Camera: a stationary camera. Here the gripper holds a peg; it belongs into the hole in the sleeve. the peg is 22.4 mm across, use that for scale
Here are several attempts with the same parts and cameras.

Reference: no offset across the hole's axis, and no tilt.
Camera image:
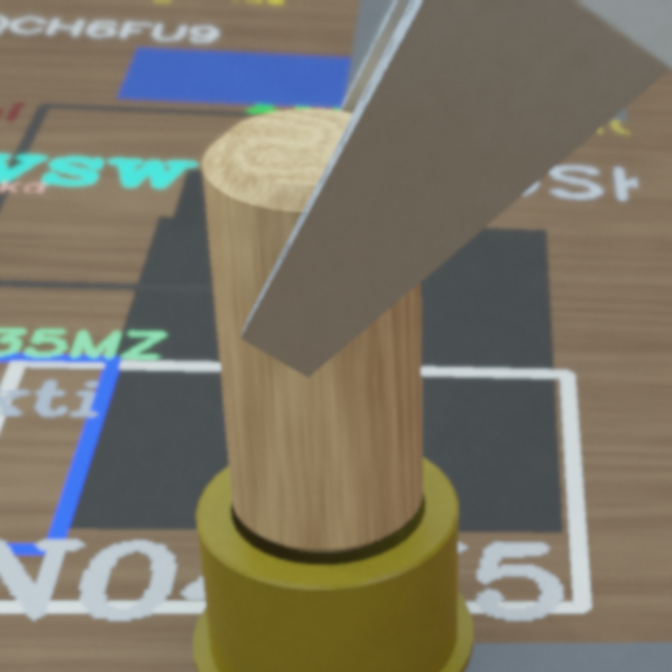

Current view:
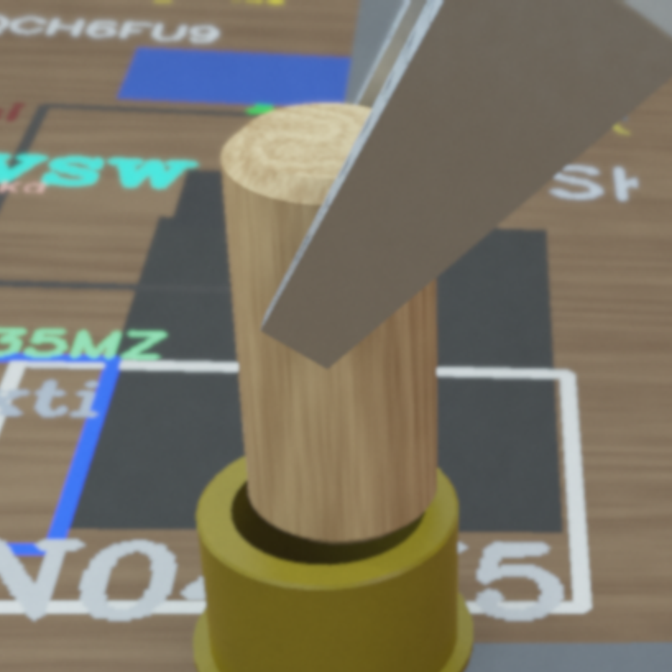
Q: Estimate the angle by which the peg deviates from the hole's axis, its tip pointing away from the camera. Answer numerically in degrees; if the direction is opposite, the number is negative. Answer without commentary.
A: 0
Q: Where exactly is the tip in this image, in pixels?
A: (344, 496)
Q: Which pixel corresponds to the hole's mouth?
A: (329, 506)

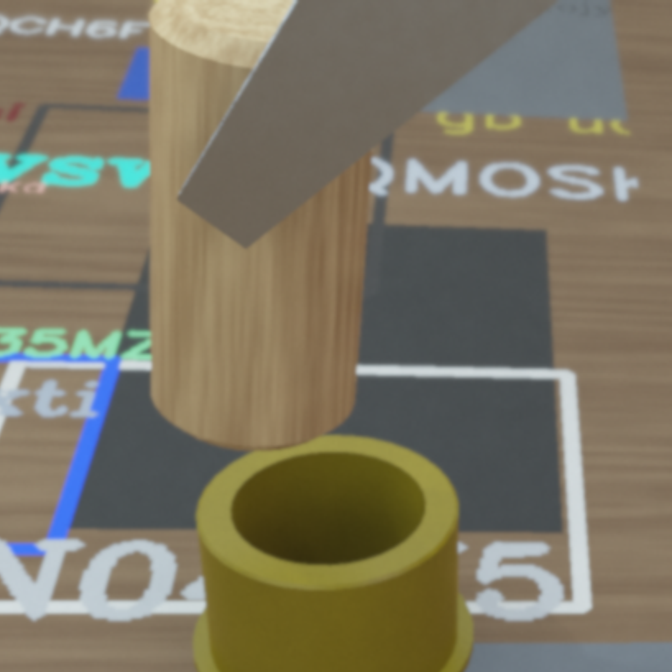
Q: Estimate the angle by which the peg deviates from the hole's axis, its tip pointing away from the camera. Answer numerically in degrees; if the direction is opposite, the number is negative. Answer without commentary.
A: -1
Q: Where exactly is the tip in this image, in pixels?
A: (254, 406)
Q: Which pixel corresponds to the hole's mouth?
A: (329, 506)

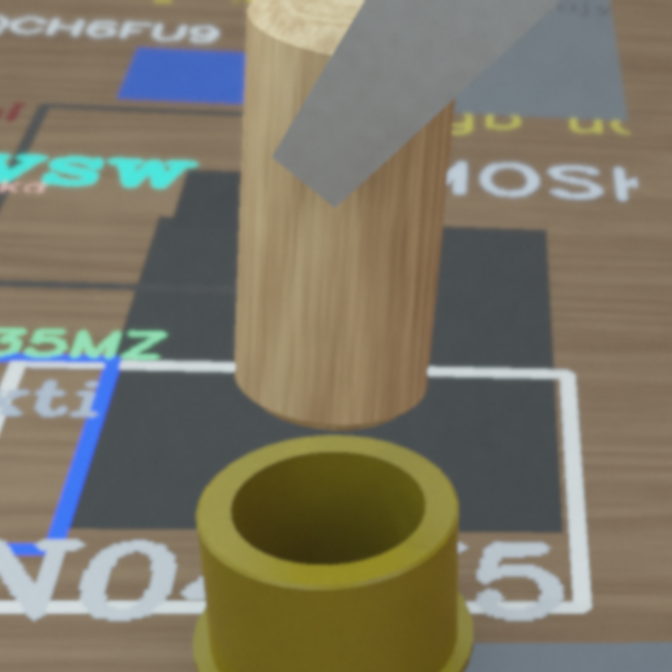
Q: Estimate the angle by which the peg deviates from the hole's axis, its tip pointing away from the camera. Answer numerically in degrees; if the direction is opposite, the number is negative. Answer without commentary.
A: -3
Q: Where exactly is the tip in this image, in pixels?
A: (331, 390)
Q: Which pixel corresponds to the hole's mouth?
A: (329, 506)

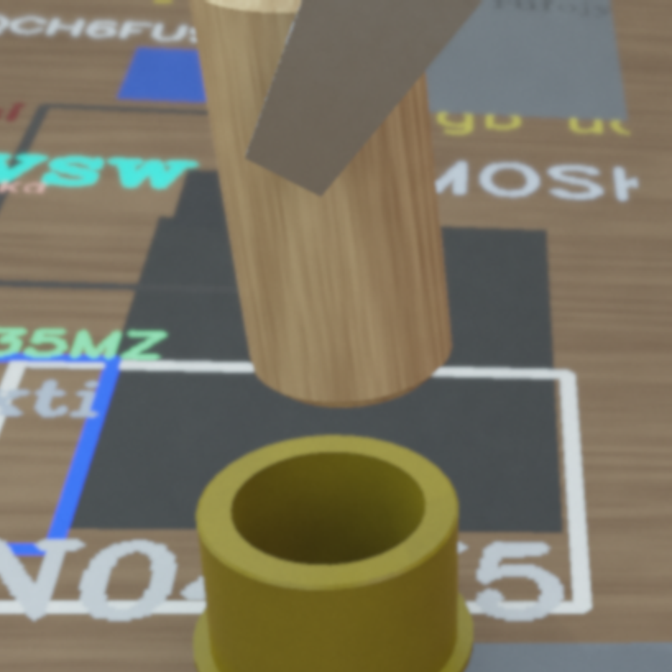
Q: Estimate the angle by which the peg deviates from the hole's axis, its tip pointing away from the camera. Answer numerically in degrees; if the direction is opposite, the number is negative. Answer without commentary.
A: -2
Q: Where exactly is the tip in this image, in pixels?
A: (354, 364)
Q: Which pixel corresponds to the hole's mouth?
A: (329, 506)

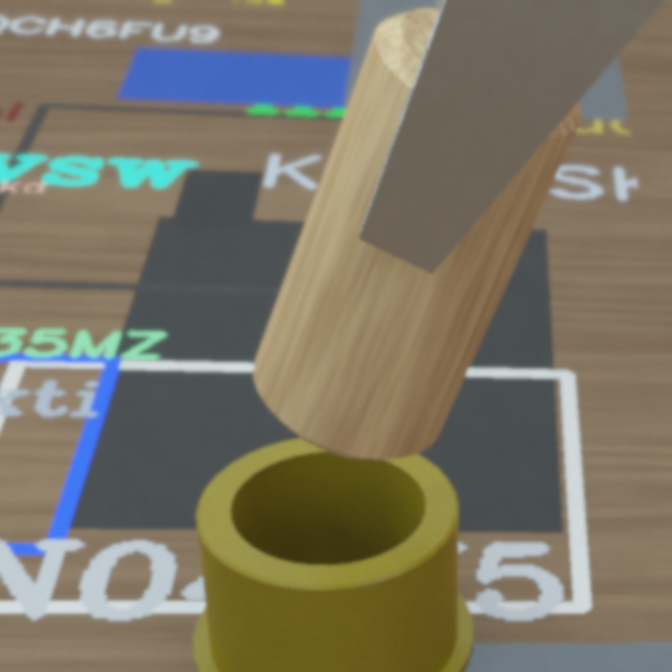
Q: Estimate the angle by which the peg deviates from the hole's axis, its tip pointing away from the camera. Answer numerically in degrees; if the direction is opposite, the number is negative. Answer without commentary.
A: 5
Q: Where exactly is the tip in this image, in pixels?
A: (344, 407)
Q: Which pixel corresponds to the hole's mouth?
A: (329, 506)

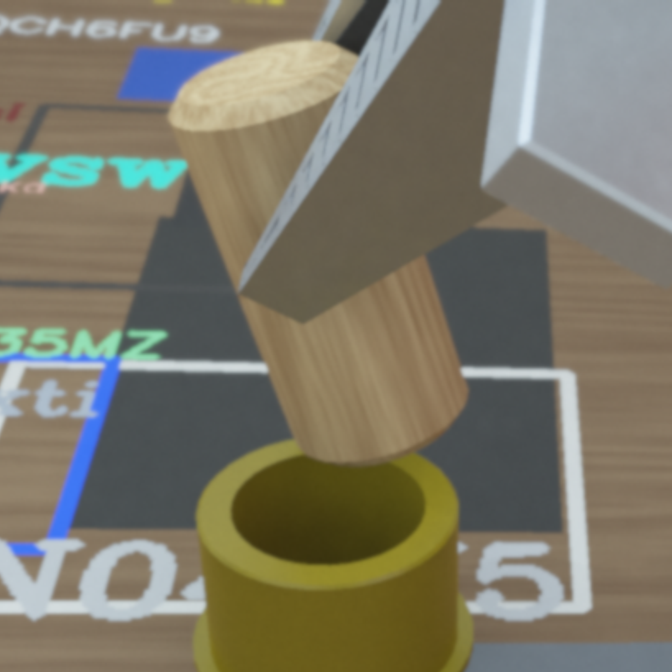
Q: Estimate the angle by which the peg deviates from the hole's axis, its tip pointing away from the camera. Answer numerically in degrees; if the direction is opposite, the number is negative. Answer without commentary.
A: -6
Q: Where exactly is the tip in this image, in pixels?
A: (386, 425)
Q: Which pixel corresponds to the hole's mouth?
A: (329, 506)
